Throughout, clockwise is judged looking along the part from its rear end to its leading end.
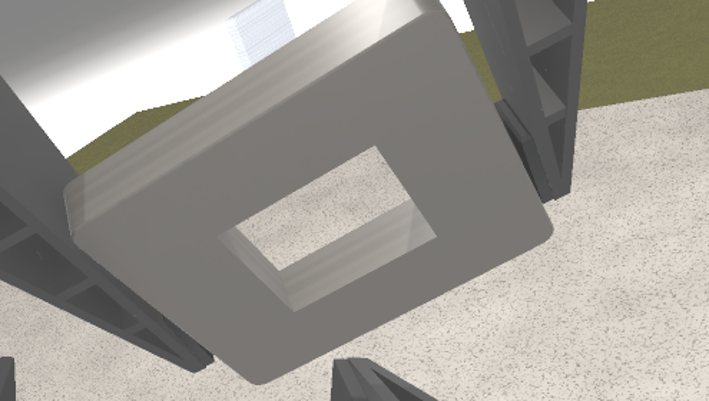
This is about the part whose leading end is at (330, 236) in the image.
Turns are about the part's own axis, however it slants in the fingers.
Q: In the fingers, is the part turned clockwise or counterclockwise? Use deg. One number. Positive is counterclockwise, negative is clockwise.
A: -4.4
